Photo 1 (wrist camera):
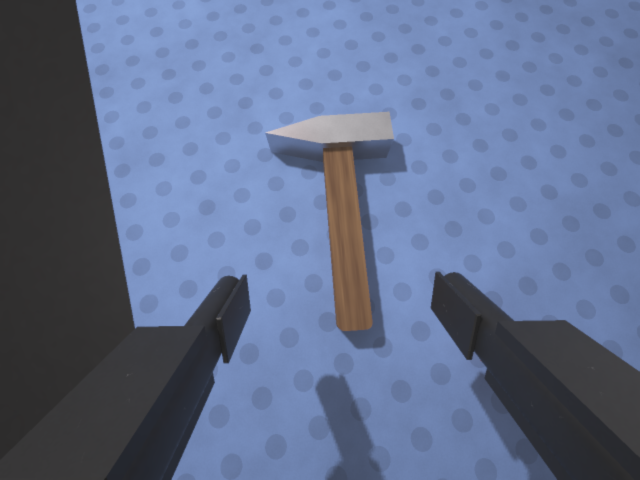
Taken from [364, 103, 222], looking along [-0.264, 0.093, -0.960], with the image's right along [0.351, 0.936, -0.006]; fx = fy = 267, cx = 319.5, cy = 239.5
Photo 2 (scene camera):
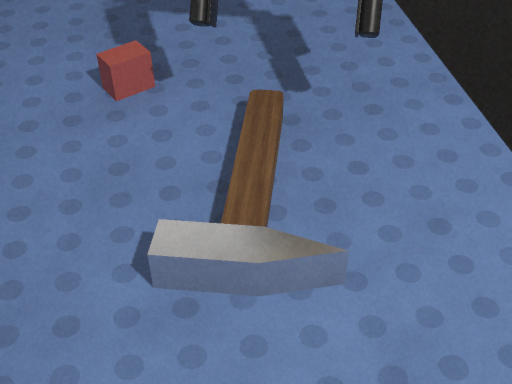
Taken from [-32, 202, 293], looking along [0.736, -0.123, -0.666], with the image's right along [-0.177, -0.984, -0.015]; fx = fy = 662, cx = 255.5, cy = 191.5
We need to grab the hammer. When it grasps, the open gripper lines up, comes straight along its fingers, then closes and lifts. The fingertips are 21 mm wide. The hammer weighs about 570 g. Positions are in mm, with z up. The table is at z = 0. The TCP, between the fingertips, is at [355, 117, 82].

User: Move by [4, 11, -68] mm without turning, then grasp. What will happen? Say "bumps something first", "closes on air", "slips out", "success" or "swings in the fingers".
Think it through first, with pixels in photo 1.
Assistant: Open fingertips: [287, 300] and [411, 298]
Their height above the table: 14 mm
Way in: clear.
The fingers overlap it by 16 mm from their tips.
Width at the pads: 25 mm
Once gripped, the pads press on it head-on.
Weight: about 570 g
Center of mass: [340, 145]
That's more twist than the pads can resist.
Answer: swings in the fingers
